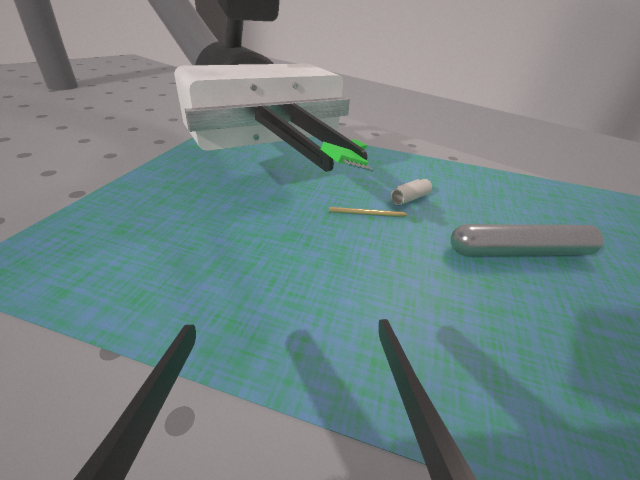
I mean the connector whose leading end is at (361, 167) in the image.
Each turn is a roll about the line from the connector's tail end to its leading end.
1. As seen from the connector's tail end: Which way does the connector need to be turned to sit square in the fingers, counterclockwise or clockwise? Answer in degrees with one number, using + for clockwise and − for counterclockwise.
21
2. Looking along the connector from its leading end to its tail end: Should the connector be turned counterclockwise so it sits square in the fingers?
Yes
